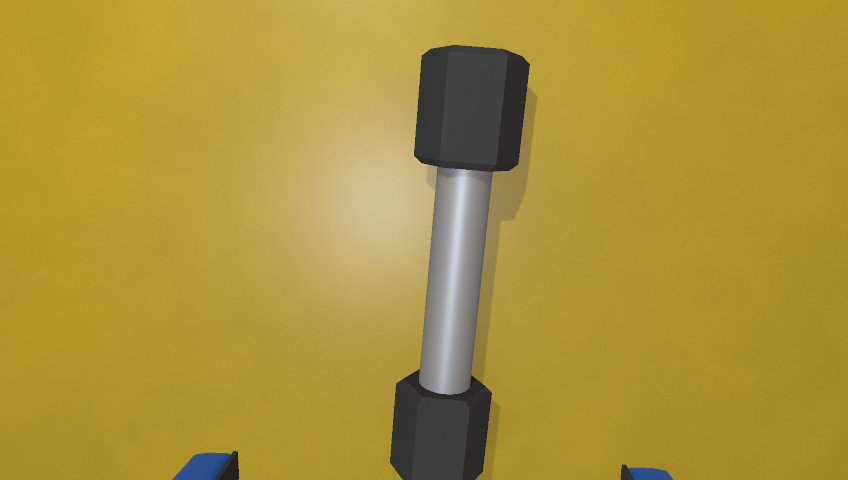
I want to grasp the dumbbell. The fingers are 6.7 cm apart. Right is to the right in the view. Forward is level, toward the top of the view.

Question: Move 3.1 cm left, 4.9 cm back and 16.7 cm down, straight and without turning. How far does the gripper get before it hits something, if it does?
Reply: About 15.1 cm

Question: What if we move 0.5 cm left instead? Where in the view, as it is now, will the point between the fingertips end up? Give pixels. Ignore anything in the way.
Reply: (401, 470)
